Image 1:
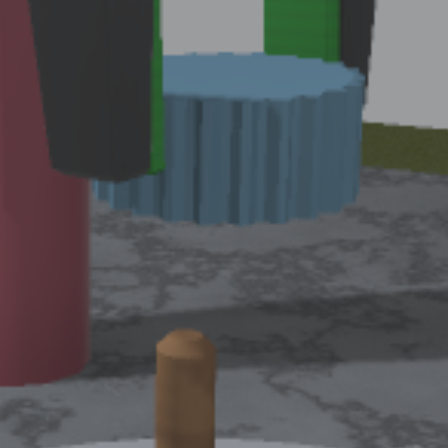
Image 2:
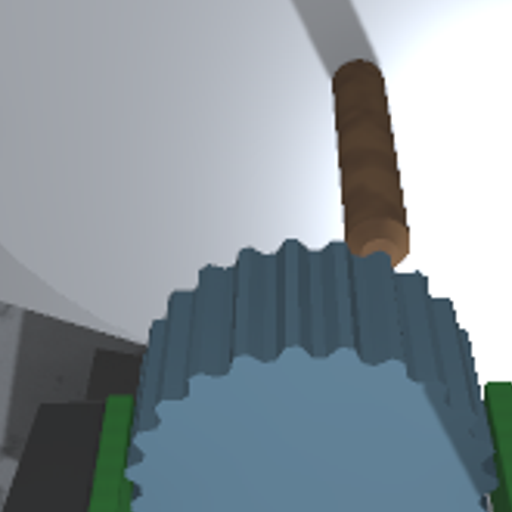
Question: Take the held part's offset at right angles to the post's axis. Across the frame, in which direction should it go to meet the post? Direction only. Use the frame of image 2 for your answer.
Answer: right
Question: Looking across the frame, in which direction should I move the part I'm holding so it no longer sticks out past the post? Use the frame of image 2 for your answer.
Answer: To the right.
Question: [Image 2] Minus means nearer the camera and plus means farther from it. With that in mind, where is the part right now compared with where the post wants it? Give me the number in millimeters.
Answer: +0.8 mm
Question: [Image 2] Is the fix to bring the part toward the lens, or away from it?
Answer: Toward the lens, 0.8 mm.
